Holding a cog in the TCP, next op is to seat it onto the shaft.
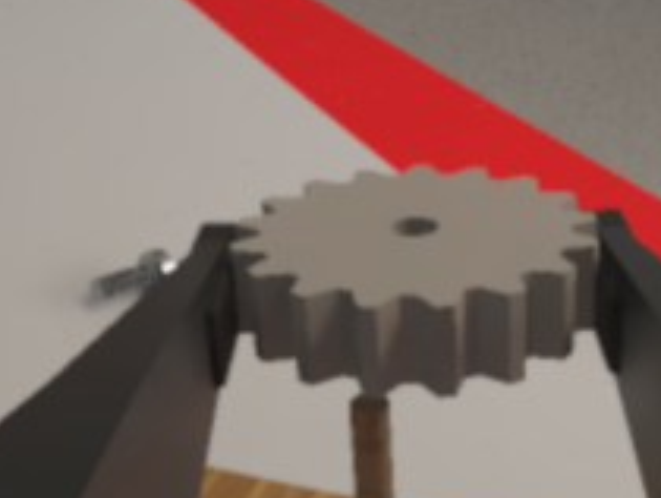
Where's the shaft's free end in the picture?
(369, 402)
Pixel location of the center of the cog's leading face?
(417, 308)
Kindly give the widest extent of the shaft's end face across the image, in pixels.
41
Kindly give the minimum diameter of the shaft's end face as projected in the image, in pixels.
21
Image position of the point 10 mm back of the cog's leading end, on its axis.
(414, 231)
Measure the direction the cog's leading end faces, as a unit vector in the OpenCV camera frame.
[0.03, 0.98, 0.21]
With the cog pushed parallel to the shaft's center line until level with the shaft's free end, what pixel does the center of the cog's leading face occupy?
(420, 390)
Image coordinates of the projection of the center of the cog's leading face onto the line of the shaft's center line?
(364, 319)
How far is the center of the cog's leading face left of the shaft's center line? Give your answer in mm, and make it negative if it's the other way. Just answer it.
-6
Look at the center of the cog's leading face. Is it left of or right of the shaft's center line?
right
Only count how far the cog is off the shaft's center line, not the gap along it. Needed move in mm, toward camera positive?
2 mm
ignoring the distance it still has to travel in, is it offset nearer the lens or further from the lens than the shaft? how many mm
further from the lens, 2 mm
